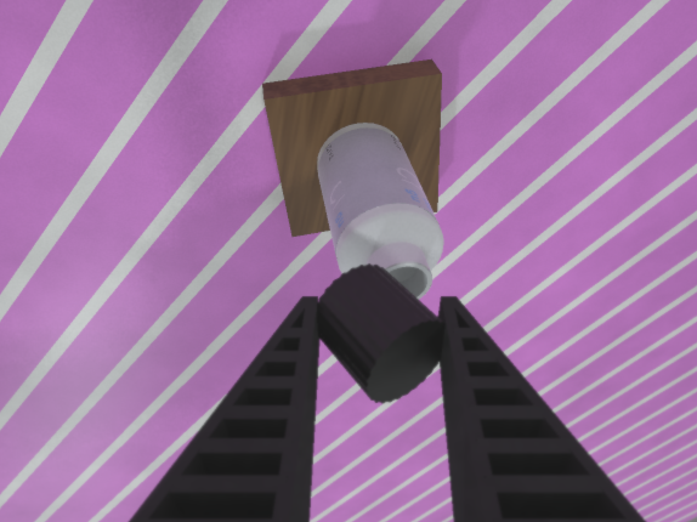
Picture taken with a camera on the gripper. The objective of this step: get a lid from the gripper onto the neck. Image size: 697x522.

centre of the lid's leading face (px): (352, 303)
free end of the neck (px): (402, 285)
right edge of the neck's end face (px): (432, 276)
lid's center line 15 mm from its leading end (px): (386, 338)
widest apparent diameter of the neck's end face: 63 px
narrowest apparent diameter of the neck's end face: 42 px
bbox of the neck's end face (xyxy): [371, 262, 432, 307]
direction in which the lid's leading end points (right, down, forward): [-0.58, -0.50, 0.65]
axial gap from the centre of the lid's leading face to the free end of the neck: 12 mm
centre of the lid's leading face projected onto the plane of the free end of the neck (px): (345, 272)
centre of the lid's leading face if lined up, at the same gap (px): (412, 315)
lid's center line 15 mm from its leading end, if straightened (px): (363, 348)

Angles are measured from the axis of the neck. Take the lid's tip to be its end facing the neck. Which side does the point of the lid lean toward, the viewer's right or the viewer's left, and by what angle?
The viewer's left, 24°

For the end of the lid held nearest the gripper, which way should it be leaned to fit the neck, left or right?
left

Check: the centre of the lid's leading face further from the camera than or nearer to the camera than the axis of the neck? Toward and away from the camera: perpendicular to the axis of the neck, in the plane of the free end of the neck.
nearer

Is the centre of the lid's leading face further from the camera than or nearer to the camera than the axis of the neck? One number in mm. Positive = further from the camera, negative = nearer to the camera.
-12
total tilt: 25°
